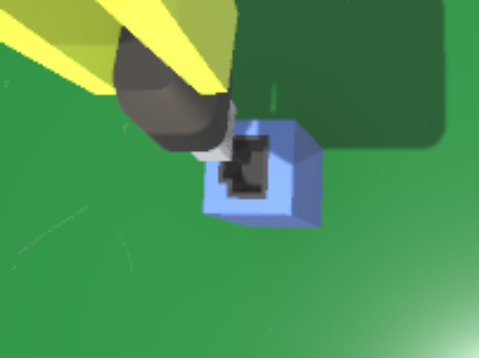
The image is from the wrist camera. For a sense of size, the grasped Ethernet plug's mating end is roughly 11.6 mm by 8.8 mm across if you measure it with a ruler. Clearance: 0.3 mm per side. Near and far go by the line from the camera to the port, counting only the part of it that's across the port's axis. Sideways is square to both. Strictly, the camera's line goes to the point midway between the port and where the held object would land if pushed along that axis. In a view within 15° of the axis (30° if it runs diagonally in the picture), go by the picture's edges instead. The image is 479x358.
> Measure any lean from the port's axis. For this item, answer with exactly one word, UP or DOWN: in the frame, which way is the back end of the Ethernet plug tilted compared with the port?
UP
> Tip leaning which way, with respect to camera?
Toward the camera.
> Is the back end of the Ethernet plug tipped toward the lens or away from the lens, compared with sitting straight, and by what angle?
Away from the lens, 4.8°
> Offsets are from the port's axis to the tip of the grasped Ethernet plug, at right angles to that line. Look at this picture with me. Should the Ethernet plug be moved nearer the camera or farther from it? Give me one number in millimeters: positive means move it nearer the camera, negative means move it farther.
+2.8 mm
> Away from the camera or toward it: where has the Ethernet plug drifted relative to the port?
Away from it
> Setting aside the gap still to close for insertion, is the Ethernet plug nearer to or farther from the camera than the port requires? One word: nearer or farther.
farther
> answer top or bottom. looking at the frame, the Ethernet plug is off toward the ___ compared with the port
top
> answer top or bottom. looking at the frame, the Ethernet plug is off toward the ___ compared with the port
top
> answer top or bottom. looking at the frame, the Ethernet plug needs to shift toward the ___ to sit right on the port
bottom
